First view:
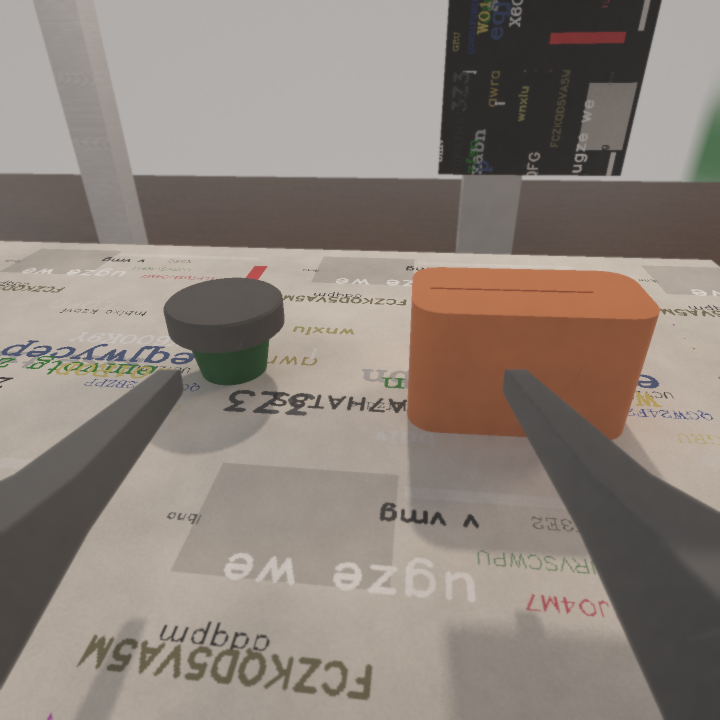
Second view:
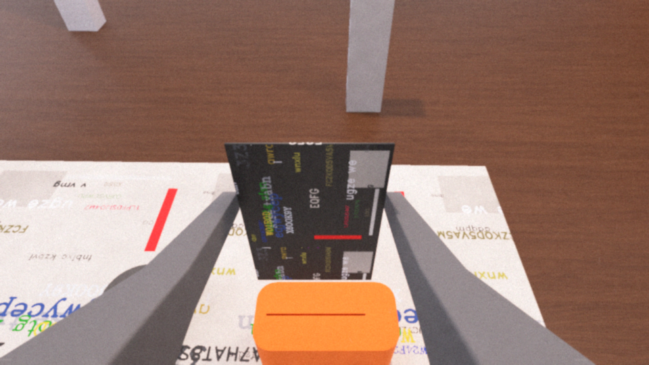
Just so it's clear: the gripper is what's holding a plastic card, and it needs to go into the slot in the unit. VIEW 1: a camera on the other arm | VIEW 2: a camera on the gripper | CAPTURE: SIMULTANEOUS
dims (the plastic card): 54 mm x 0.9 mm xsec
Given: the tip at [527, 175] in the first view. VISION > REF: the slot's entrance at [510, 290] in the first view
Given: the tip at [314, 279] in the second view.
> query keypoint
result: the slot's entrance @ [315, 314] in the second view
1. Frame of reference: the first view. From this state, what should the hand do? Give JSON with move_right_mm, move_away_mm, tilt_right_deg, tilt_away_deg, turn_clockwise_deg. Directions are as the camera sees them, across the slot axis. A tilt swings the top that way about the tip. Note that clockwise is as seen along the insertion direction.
{"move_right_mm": 0.0, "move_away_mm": -0.1, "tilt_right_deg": 0, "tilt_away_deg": 0, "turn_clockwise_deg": 0}
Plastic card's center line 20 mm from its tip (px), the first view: [538, 102]
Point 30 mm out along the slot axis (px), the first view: [523, 201]
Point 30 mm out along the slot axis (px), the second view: [314, 287]
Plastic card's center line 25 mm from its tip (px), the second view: [313, 250]
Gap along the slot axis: 37.8 mm
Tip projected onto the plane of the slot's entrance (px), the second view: [315, 314]
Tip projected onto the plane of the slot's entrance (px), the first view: [510, 290]
